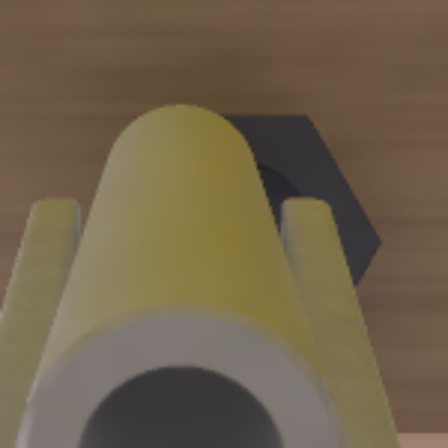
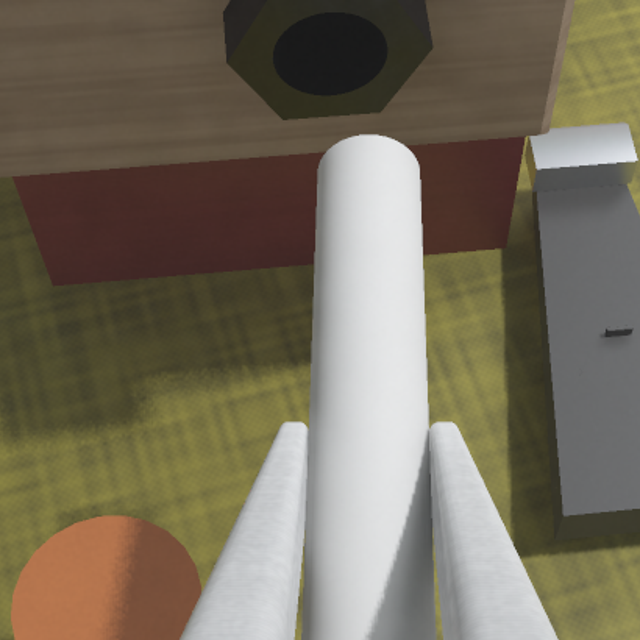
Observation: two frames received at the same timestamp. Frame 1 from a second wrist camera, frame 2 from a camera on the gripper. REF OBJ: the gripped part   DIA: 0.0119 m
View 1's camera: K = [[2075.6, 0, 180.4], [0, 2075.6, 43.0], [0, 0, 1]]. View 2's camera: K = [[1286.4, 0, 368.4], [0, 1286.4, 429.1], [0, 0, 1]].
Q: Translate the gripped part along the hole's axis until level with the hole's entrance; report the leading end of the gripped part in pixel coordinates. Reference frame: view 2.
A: (356, 79)
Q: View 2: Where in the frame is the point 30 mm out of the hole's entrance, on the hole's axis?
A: (356, 265)
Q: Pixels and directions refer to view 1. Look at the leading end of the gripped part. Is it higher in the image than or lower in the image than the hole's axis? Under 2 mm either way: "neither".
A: higher
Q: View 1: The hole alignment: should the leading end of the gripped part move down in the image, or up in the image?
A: down
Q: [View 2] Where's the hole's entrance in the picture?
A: (330, 55)
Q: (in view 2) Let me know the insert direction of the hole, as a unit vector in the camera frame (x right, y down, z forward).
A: [-0.11, -0.88, 0.46]
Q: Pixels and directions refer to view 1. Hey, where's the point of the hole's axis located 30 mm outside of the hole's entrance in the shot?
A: (200, 233)
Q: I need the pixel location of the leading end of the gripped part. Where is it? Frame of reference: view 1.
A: (180, 180)
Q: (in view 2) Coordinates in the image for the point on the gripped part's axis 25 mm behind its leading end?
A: (368, 339)
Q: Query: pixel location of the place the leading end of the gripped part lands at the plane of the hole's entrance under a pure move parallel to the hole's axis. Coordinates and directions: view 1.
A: (199, 188)
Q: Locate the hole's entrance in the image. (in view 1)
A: (234, 240)
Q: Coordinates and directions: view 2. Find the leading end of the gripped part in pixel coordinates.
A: (368, 174)
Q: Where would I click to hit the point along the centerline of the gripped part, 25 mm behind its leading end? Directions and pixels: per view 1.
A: (180, 225)
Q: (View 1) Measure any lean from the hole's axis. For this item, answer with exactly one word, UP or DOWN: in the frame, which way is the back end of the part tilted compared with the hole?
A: DOWN
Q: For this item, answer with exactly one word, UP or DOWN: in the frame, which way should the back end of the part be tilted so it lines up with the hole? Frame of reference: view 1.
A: UP
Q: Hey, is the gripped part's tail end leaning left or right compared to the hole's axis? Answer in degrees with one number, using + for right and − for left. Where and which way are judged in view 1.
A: 6
